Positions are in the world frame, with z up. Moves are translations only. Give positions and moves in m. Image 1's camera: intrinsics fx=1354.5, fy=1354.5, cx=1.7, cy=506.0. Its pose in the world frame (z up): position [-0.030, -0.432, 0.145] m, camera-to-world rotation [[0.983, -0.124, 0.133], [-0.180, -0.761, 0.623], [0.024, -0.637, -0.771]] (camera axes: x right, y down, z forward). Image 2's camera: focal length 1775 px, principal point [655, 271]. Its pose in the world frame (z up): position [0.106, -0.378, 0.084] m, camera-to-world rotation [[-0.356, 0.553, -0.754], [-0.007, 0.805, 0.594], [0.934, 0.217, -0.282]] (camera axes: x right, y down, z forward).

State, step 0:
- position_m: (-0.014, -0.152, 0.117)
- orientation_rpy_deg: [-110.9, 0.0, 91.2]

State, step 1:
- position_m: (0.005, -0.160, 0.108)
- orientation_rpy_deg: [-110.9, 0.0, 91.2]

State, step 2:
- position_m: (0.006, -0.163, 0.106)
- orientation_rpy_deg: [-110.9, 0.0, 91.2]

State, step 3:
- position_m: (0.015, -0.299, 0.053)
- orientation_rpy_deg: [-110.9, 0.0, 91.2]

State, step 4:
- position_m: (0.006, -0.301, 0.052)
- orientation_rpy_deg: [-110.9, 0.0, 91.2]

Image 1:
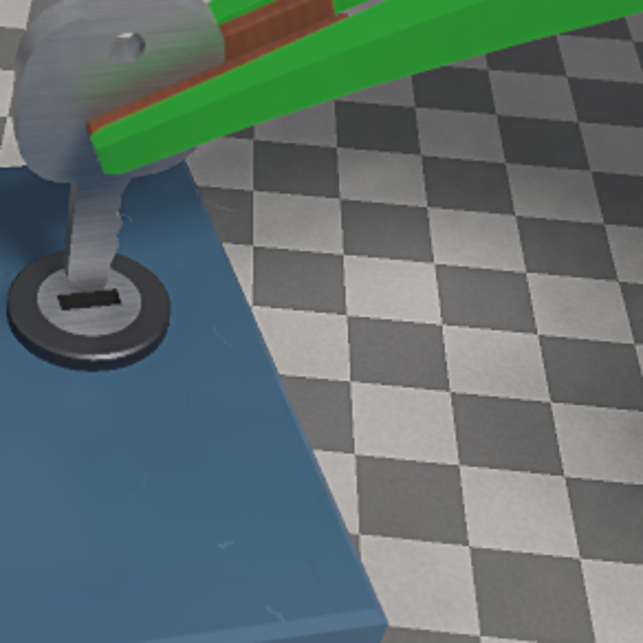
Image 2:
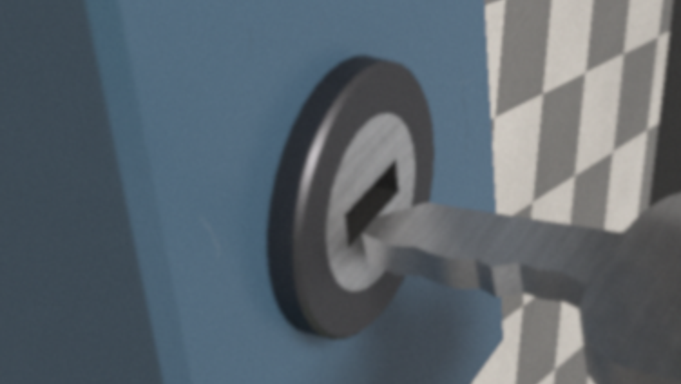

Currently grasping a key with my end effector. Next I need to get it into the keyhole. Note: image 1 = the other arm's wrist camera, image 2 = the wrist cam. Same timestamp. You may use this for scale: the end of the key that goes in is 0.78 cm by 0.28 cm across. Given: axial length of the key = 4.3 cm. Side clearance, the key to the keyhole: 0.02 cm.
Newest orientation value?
[-110.9, 0.0, 91.2]
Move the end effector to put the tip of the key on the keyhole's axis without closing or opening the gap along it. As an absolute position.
(0.005, -0.304, 0.052)
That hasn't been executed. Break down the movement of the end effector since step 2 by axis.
(0.000, -0.138, -0.054)
